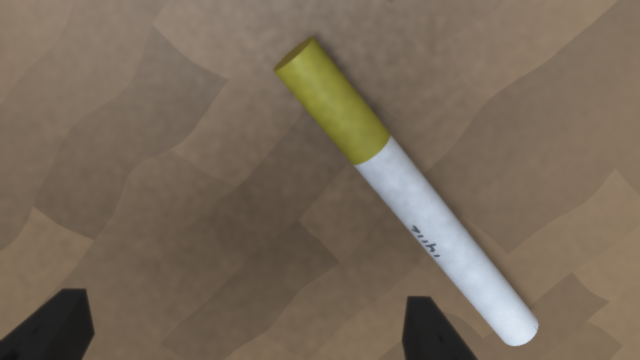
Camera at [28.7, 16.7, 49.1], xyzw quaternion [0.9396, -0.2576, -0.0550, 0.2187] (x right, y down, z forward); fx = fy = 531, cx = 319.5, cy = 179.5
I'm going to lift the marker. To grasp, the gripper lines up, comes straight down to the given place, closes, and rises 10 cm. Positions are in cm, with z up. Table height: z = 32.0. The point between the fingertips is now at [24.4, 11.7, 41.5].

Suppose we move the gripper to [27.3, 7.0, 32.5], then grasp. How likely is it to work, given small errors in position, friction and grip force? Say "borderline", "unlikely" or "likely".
likely
